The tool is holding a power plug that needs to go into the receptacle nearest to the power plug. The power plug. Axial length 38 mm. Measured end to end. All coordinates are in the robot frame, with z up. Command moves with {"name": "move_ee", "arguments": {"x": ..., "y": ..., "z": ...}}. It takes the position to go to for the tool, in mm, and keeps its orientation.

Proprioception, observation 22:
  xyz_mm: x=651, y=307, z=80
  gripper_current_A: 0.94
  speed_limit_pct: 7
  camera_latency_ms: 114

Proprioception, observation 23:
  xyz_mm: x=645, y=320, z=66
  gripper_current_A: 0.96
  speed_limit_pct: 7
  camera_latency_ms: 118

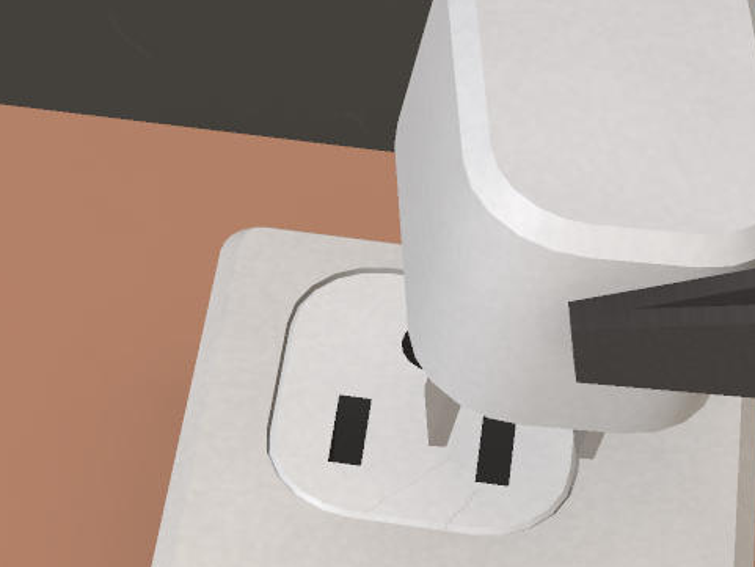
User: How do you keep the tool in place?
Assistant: {"name": "move_ee", "arguments": {"x": 645, "y": 320, "z": 66}}
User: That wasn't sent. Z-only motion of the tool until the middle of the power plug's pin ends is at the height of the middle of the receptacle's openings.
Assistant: {"name": "move_ee", "arguments": {"x": 645, "y": 320, "z": 62}}
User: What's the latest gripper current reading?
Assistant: 0.96 A
